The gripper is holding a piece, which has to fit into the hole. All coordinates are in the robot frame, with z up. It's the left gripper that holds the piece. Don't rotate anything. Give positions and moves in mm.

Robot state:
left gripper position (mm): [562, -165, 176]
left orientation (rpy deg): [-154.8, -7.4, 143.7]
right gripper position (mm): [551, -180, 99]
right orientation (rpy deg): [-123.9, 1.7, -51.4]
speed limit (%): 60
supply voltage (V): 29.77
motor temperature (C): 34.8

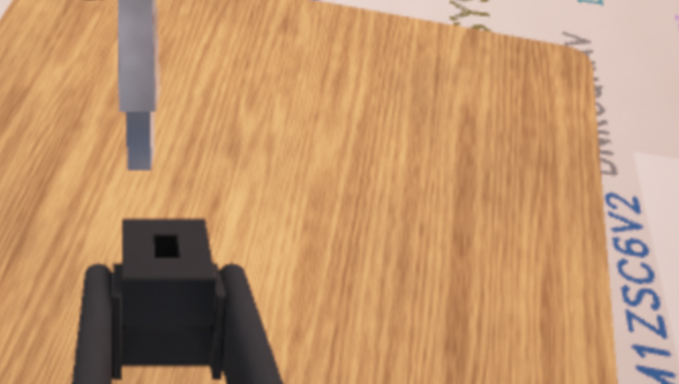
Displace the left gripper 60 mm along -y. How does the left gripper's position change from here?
[0, -60, 0]
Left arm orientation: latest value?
[-154.8, -7.4, 143.7]
